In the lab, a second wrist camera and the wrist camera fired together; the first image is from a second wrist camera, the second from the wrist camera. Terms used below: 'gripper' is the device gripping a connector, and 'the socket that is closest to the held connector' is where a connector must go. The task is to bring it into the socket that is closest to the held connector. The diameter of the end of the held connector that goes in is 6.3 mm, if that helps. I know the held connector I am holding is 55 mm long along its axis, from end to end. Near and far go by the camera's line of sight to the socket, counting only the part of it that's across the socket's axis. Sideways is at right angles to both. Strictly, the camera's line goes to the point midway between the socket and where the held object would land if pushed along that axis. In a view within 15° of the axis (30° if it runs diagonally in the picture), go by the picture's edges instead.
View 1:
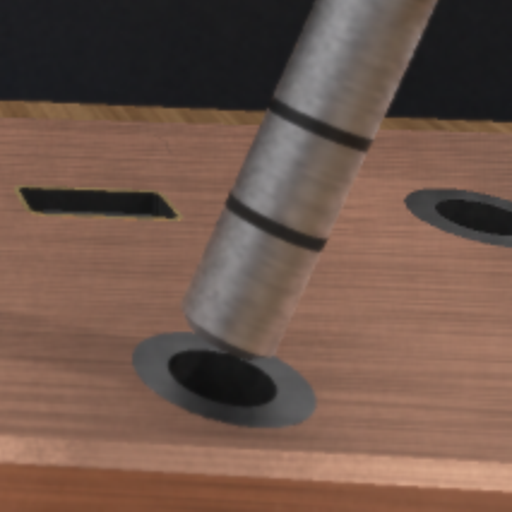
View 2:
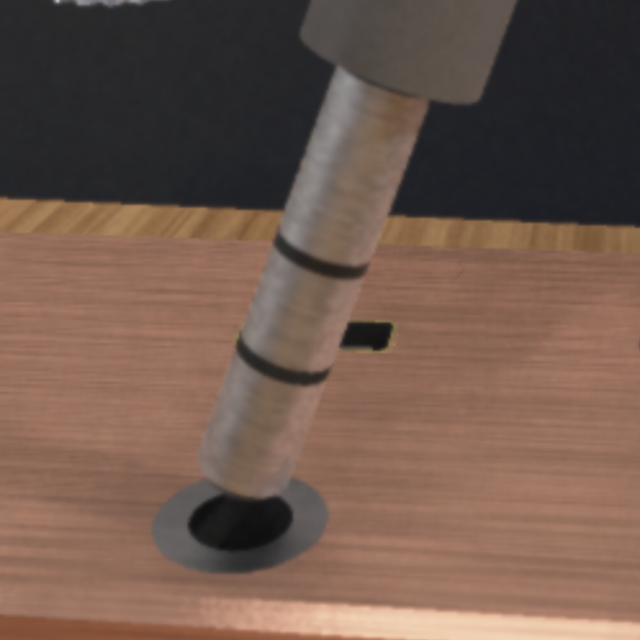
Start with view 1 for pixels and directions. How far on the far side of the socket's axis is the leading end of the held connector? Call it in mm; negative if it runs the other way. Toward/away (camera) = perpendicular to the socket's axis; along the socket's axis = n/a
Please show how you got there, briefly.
View 1: tip at x=221, y=340, socket at x=221, y=377
View 2: tip at x=237, y=480, socket at x=240, y=520
Let g be the gap along the axis, d the offset away from view 1's camera, and s the offset to the right in view 1
s ≈ -0.2 mm
In view 1 it looks 2.5 mm out along the axis: 0.87 g + 0.49 d = 2.5
In view 2 it looks -0.1 mm across the axis (right is positive): 0.62 d + 0.78 s = -0.1
Solving: g = 2.8 mm, d = 0.1 mm
Answer: +0.1
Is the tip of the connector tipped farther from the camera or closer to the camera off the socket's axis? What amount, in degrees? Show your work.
If it were straight, the connector would be seen about 62° from end-on
It's seen about 75° from end-on
Its tail end leans 75 - 62 = 13° farther from the camera, so its tip points closer to the camera
Answer: closer, 13°
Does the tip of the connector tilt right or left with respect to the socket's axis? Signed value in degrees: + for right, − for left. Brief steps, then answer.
Tip at x=221, y=340
20 mm back along its center line: x=337, y=83
If it were straight, that would be at x=244, y=70
The difference has a component of 96.0 px right
At about 16.99 px/mm, that's 96.0 / 16.99 = 5.7 mm
Its tail end leans asin(5.7 / 20) = 17° that way, so its tip points left
Answer: -17
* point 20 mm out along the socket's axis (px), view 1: x=244, y=109
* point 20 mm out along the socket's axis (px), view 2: x=232, y=234
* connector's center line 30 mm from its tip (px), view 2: x=390, y=64
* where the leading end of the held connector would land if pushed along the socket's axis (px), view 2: x=239, y=518
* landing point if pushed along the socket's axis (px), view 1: x=218, y=376
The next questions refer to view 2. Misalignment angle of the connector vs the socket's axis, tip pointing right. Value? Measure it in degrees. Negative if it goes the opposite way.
-20
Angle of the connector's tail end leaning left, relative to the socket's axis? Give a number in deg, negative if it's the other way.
-20
